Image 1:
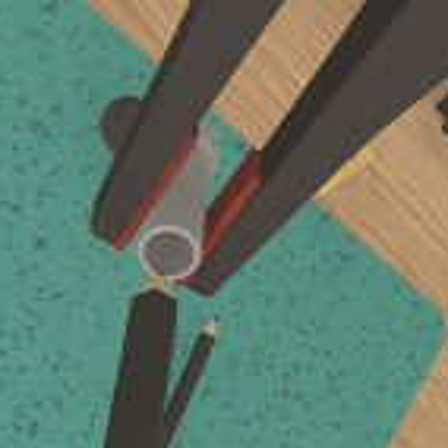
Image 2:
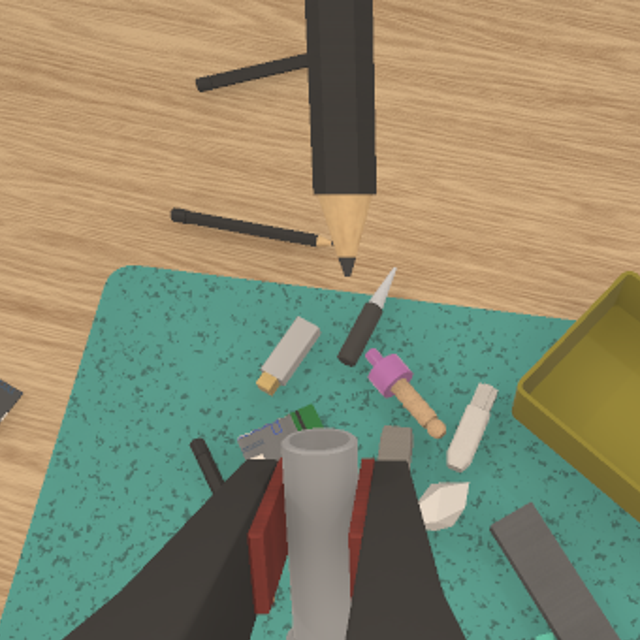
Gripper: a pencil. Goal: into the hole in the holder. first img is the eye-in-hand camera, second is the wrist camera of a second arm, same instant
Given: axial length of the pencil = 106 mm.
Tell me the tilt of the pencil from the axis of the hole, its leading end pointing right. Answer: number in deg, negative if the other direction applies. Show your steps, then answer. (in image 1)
Leading end at [160, 271]
30 mm back along its center line: [142, 380]
If it were straight, that would be at [146, 374]
The difference has a component of 2.5 px left
At about 6.45 px/mm, that's 2.5 / 6.45 = 0.4 mm
Its rear end leans asin(0.4 / 30) = 1° that way, so its leading end points right
Final answer: 1
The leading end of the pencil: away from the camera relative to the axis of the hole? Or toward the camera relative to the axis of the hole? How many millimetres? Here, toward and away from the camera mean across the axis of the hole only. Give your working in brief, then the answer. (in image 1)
Image 1: leading end at [160, 271], hole at [169, 254]
Image 2: leading end at [347, 276], hole at [319, 439]
Let g be the gap along the axis, d the offset away from image 1's camera, and s the offset to the right in image 1
s ≈ -1.0 mm
In image 1 it looks 3.2 mm out along the axis: 0.52 g + 0.85 d = 3.2
In image 2 it looks 23.1 mm out along the axis: 0.94 g + 0.32 d - 0.1 s = 23.1
Solving: g = 29.3 mm, d = -14.2 mm
Final answer: Toward, 14.2 mm
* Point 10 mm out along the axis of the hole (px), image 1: [165, 280]
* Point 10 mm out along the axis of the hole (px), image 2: [316, 382]
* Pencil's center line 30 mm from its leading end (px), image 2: [340, 42]
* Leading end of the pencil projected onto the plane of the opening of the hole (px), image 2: [353, 466]
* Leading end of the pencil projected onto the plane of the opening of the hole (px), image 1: [172, 191]
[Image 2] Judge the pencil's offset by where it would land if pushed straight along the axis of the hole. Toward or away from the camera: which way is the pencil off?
Toward the camera
